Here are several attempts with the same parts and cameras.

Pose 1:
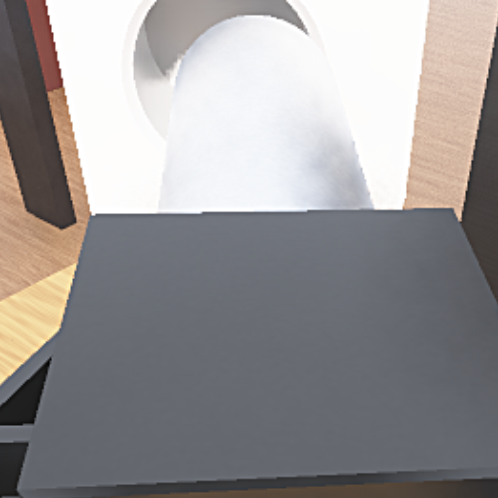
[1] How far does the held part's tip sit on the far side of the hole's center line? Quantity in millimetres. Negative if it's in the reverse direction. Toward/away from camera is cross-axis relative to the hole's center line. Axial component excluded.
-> +1.6
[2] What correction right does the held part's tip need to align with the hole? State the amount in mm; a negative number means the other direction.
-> -5.4
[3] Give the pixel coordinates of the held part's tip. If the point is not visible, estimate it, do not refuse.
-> (256, 105)

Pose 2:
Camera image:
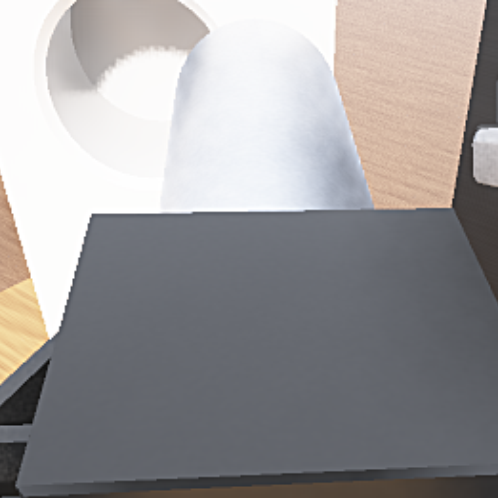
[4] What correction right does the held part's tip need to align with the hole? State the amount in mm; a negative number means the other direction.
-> -22.7
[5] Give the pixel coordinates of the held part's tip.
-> (257, 108)

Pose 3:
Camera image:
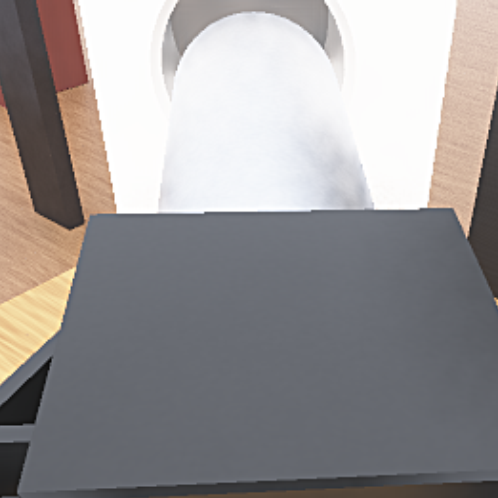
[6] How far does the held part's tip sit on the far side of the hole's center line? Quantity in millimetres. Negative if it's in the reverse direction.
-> +2.4
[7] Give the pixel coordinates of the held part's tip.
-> (256, 102)

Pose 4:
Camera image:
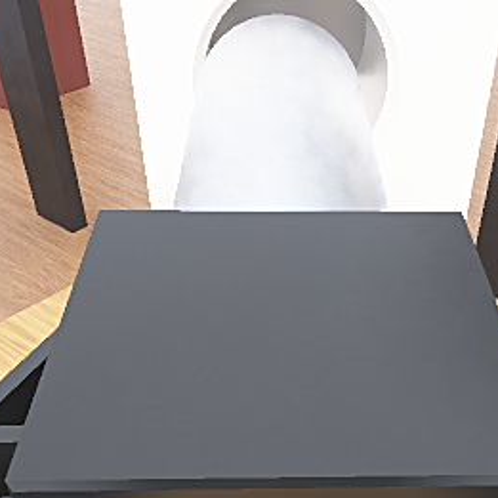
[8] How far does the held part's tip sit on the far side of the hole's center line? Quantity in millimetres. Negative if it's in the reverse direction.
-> +0.9
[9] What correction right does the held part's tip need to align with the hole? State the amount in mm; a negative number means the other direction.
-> +3.9
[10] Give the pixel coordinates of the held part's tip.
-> (279, 104)

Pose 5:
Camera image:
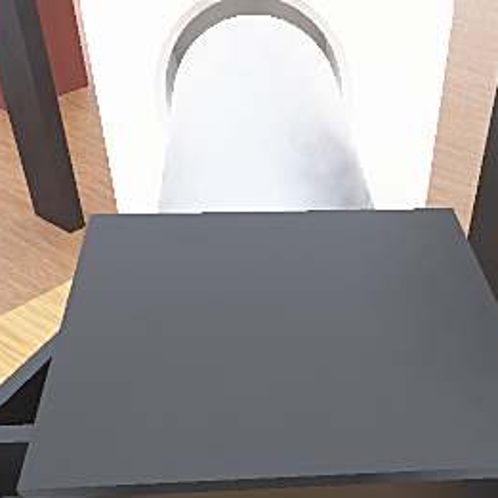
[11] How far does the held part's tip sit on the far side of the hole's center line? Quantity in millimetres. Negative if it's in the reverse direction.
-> -2.7
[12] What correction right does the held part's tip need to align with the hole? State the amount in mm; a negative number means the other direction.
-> -0.2
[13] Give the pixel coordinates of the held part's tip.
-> (256, 105)
